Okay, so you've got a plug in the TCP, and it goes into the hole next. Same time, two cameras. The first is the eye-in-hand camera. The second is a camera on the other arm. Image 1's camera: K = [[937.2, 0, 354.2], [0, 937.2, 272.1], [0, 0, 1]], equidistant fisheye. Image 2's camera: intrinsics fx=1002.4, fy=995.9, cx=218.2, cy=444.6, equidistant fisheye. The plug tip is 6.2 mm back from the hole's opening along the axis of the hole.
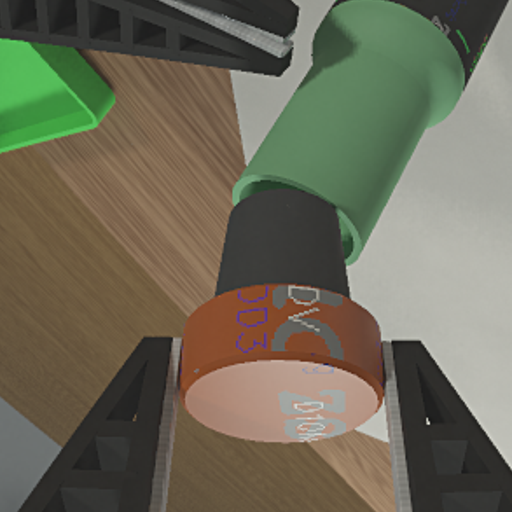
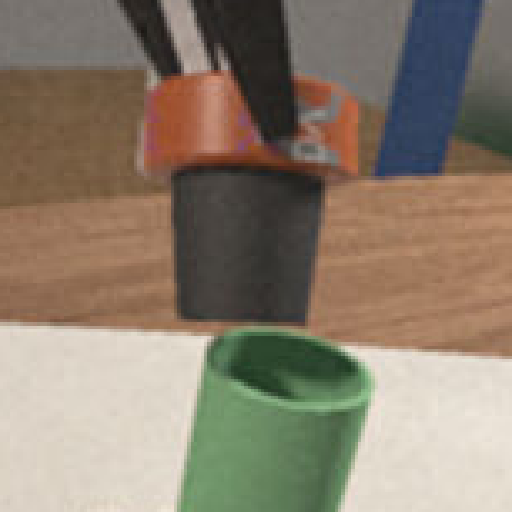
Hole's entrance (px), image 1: [295, 223]
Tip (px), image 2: [241, 323]
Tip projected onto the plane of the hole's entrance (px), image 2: [234, 358]
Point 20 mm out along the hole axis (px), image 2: [317, 250]
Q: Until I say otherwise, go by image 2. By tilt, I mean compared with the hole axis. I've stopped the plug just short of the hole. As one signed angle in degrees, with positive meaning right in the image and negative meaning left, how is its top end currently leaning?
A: -9°
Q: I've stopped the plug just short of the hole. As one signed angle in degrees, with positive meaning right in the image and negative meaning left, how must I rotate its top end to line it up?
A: 9°
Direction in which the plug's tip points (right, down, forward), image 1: [-0.03, -0.84, 0.55]
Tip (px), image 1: [283, 223]
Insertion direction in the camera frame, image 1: [0.40, -0.78, 0.48]
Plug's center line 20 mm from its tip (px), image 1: [282, 318]
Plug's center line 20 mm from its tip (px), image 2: [247, 196]
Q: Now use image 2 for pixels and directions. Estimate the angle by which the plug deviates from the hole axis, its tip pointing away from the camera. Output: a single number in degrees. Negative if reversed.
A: -24
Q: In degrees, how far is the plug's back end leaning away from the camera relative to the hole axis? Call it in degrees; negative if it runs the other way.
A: 24
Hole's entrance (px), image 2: [290, 365]
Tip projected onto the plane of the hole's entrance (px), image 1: [298, 197]
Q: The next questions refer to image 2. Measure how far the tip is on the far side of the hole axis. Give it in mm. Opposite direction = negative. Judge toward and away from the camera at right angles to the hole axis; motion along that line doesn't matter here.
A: -2
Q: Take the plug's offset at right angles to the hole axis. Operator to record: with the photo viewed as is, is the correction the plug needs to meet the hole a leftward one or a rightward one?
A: Rightward
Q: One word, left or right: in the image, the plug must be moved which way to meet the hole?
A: right
